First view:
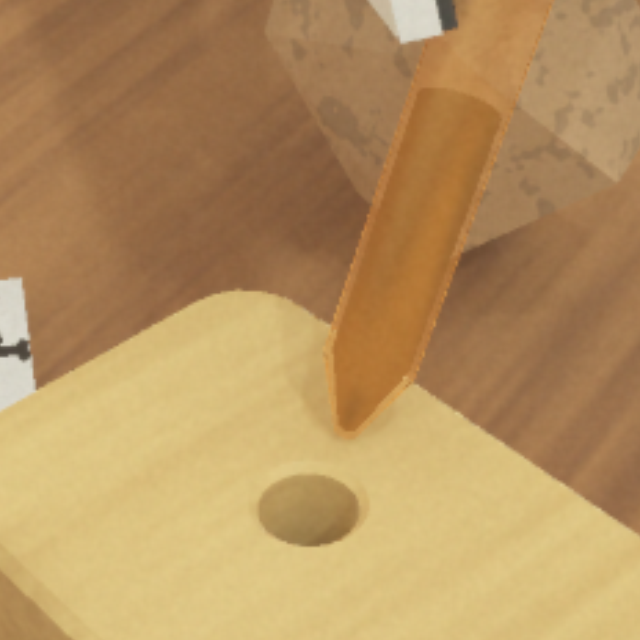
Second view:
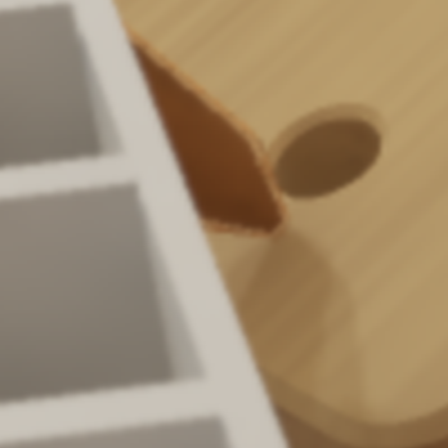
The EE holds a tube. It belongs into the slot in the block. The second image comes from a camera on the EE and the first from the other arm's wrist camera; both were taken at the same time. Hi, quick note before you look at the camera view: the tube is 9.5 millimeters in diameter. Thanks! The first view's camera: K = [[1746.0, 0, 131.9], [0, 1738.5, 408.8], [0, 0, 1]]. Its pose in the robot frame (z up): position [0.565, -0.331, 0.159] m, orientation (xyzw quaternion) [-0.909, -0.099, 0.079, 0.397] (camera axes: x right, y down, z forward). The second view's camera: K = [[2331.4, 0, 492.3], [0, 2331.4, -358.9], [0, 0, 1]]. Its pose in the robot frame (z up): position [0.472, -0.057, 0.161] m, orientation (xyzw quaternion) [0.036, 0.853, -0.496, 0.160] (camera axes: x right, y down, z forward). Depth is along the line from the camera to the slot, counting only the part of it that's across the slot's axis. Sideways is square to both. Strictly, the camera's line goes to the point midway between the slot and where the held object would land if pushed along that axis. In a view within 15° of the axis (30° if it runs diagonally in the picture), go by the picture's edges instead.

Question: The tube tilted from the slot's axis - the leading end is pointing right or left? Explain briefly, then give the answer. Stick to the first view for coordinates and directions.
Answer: Leading end at (345,432)
30 mm back along its center line: (435,172)
If it were straight, that would be at (350,194)
The difference has a component of 87.4 px right
At about 10.91 px/mm, that's 87.4 / 10.91 = 8.0 mm
Its rear end leans asin(8.0 / 30) = 15° that way, so its leading end points left
Answer: left
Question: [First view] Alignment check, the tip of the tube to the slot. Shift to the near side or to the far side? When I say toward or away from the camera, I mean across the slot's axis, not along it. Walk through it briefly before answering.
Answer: The first view: leading end at (345,432), slot at (308,502)
The second view: leading end at (278,226), slot at (323,150)
Let g be the gap along the axis, d the offset away from the first view's camera, and s the offset to the right in the first view
s ≈ 3.6 mm
In the first view it looks 7.3 mm out along the axis: 0.7 g + 0.71 d - 0.01 s = 7.3
In the second view it looks -4.0 mm out along the axis: 0.8 g - 0.58 d + 0.17 s = -4.0
Solving: g = 1.0 mm, d = 9.3 mm
Answer: near side
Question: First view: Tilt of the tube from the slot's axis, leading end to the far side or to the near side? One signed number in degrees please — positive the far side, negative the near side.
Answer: -12
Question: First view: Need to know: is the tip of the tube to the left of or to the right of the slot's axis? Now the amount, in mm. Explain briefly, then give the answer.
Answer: Leading end at (345,432), slot at (308,502)
Gap along the axis ≈ 0.9 mm
Pushed straight in, it lands at (344,439)
Its miss has a component of 35.7 px right
Scale that way ≈ 9.92 px/mm
Offset = 35.7 / 9.92 = 3.6 mm
Answer: right, 3.6 mm
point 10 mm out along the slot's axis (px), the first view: (308,429)
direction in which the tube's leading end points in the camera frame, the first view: [-0.22, 0.82, 0.52]
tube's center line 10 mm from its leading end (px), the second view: (207,168)
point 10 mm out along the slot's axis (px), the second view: (284,65)
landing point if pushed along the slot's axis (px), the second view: (282,234)
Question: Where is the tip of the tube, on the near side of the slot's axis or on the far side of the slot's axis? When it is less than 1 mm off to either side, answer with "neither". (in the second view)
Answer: near side
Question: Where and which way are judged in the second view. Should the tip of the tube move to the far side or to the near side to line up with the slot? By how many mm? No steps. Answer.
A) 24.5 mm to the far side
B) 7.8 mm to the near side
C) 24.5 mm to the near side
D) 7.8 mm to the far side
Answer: D
